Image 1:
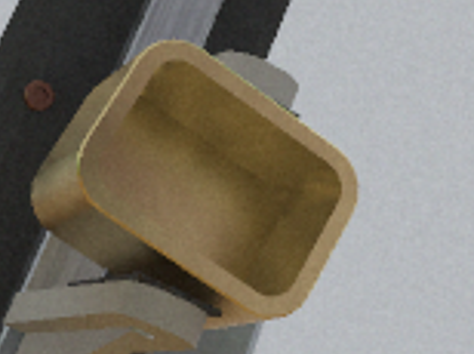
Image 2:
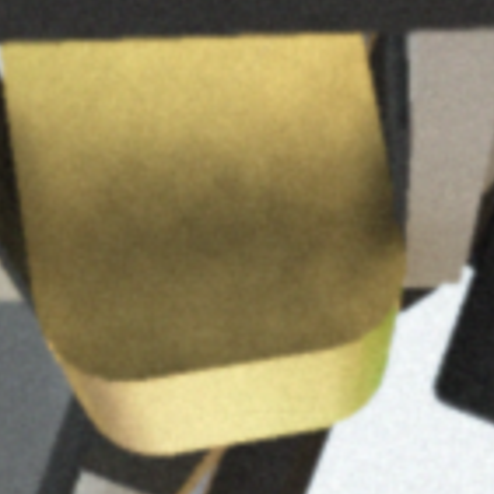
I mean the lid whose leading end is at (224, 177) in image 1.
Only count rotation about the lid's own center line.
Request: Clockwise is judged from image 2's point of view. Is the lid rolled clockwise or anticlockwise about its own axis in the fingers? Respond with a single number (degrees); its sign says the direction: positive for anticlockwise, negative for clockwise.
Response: +9
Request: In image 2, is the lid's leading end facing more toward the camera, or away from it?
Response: Away
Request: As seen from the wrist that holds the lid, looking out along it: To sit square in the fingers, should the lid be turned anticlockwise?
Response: No
